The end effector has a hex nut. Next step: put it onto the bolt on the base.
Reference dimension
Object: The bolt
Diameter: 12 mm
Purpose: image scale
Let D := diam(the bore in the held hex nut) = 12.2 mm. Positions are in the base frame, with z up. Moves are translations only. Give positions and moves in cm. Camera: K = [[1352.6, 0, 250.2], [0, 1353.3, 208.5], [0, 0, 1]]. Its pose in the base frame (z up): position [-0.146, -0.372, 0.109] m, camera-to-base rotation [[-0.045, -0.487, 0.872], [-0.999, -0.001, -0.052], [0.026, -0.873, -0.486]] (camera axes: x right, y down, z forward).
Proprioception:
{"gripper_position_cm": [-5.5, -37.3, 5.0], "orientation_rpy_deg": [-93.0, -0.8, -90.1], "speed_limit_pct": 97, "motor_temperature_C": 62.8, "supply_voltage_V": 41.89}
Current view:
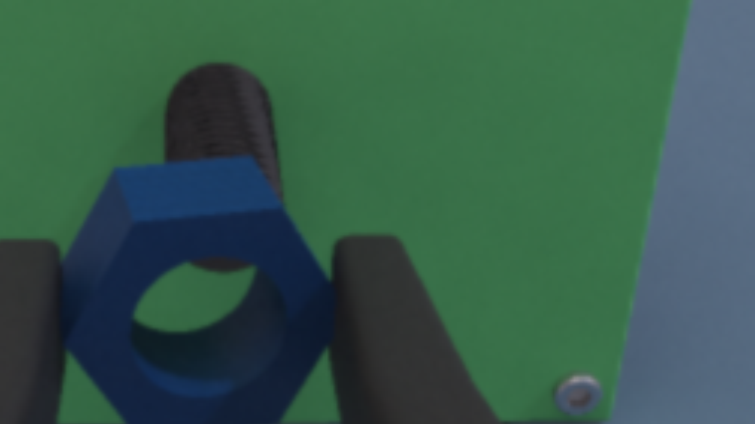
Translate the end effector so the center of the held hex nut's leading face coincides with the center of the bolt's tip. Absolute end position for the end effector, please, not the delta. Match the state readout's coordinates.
[-3.9, -37.7, 4.5]
